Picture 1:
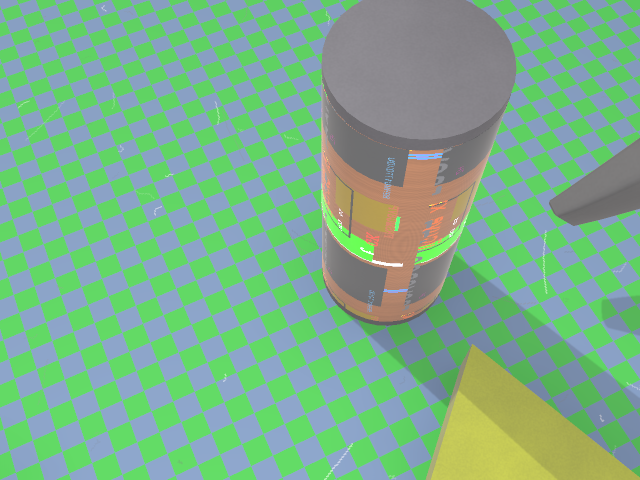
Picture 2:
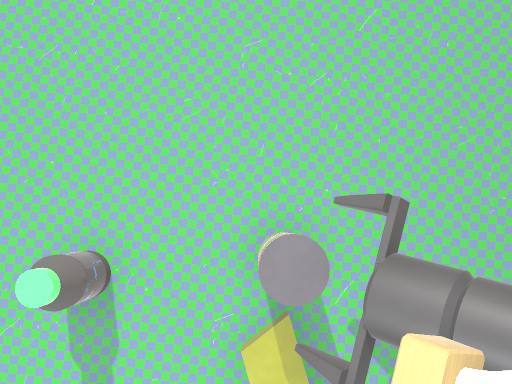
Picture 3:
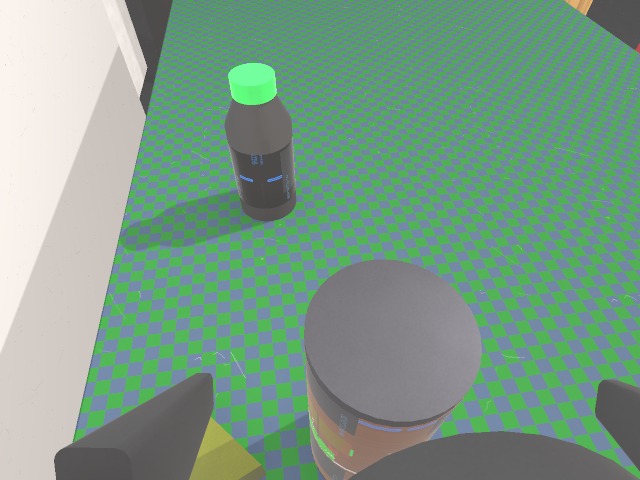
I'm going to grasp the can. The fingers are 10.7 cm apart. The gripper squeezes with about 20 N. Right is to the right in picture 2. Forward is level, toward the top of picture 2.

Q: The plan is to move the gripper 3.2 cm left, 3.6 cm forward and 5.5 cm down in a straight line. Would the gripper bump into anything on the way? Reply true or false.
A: true
